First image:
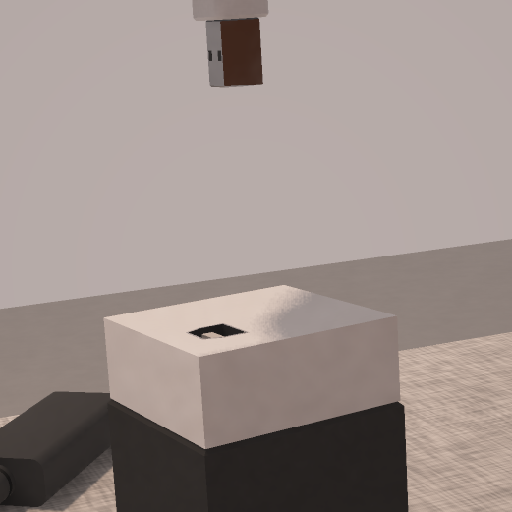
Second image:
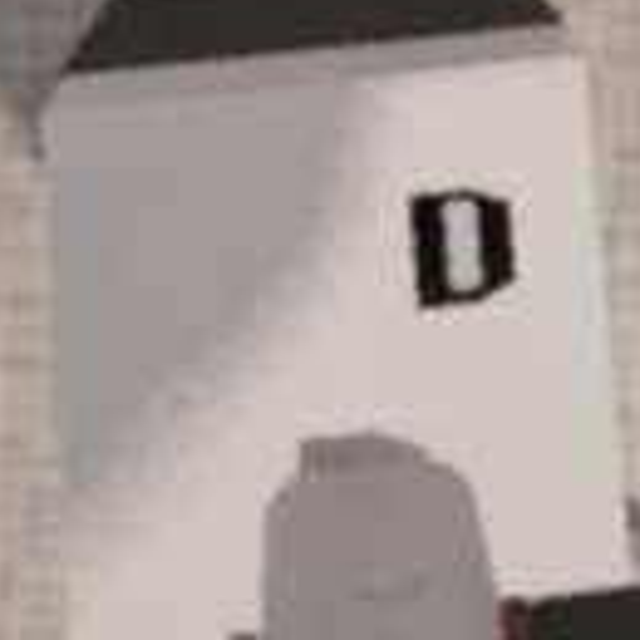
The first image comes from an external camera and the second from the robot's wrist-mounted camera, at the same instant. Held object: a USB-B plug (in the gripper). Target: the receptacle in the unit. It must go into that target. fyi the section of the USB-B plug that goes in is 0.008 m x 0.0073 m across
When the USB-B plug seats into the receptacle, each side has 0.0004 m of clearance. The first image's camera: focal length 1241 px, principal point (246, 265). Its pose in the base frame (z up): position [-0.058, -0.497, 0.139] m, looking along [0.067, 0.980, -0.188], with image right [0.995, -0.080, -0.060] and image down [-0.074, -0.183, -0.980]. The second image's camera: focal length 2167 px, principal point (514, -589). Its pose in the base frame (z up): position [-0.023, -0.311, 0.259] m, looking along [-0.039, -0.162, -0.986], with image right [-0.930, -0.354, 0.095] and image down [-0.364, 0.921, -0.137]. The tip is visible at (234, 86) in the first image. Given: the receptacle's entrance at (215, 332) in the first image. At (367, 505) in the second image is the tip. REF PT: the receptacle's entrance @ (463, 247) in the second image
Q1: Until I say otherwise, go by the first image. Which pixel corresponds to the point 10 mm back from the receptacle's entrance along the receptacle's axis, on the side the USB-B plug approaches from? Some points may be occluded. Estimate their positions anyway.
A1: (211, 278)
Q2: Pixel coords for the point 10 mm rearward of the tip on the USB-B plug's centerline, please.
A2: (231, 30)
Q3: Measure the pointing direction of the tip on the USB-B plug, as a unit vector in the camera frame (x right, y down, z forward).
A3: [0.06, 0.98, 0.20]
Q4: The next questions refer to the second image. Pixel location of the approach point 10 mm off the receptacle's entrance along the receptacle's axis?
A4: (473, 280)
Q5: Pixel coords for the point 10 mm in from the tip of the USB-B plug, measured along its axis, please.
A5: (373, 572)
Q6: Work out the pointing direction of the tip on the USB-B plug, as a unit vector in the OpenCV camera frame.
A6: [-0.10, 0.15, 0.98]
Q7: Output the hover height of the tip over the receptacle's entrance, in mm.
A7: 43.9
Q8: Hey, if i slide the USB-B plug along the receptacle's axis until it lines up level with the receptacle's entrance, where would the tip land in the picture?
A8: (351, 298)
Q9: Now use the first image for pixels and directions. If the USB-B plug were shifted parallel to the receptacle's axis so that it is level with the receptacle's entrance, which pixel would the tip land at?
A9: (249, 321)
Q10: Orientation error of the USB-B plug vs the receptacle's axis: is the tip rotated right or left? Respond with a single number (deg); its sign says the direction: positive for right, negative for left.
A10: 0
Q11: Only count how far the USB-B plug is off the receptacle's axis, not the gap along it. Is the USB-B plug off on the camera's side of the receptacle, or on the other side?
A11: the other side
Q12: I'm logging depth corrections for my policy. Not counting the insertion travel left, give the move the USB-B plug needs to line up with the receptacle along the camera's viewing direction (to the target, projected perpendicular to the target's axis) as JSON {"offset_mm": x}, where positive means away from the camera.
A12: {"offset_mm": -6.7}
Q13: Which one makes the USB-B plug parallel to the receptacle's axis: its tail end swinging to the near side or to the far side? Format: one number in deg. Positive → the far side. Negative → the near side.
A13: 1
